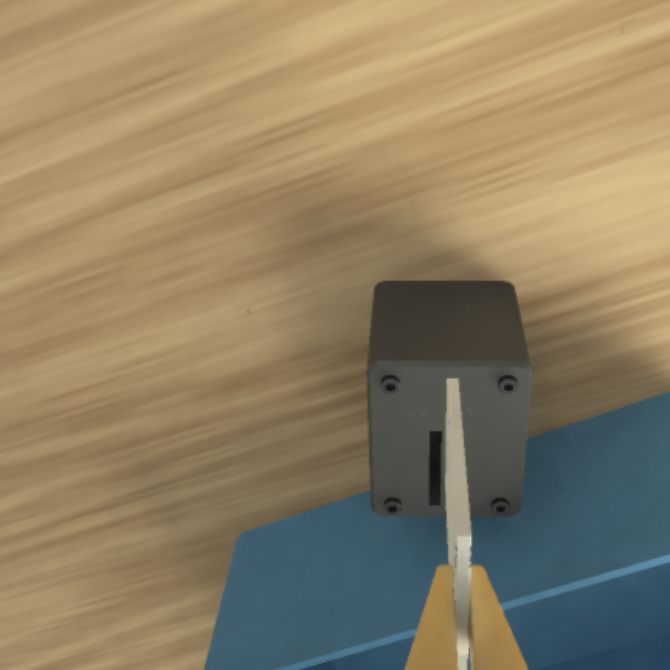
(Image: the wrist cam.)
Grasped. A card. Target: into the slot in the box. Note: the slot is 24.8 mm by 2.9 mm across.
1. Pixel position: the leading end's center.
[451, 434]
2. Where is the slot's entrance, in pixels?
[435, 469]
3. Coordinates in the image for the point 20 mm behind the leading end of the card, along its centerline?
[457, 529]
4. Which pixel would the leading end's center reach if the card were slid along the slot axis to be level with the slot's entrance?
[446, 339]
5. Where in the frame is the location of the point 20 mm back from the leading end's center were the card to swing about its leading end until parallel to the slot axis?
[457, 543]
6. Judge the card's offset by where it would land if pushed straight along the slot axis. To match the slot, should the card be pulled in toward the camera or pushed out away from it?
Pushed out
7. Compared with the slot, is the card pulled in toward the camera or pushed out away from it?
Pulled in
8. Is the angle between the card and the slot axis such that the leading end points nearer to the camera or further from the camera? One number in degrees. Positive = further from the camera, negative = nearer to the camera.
8
